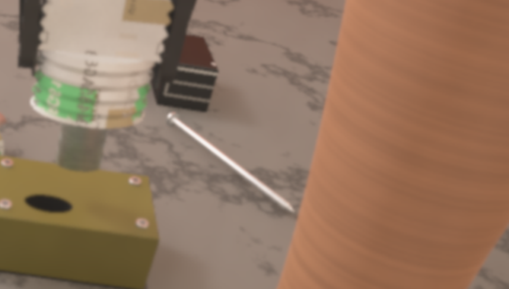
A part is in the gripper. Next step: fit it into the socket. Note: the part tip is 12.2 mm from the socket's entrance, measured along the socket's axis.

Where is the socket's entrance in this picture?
(48, 203)
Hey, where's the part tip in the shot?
(77, 165)
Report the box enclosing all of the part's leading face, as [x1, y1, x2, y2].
[56, 158, 99, 171]
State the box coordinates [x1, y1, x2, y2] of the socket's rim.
[24, 194, 72, 213]
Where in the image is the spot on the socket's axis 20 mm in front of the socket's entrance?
(59, 154)
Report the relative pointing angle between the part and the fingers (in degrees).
0.0°
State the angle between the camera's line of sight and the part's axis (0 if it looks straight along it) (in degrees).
59.2°
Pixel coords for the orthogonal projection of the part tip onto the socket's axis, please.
(55, 174)
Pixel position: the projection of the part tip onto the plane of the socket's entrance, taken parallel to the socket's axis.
(70, 194)
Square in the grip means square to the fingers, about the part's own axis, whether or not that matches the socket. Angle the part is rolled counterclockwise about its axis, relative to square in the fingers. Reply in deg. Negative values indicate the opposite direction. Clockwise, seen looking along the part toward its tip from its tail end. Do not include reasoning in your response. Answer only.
0.0
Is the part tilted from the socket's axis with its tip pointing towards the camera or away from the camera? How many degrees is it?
Towards, 3.6°
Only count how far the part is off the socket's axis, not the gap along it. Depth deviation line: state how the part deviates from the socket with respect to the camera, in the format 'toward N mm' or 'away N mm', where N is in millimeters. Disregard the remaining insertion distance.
away 8.0 mm
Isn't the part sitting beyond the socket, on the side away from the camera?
Yes
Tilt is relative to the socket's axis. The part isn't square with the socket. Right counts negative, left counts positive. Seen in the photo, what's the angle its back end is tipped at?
3.2°
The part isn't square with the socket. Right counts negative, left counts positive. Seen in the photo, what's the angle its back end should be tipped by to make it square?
-3.2°
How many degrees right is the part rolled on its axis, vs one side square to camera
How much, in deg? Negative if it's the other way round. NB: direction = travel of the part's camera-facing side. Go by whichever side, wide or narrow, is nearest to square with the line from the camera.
7.9
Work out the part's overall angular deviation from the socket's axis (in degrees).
4.8°
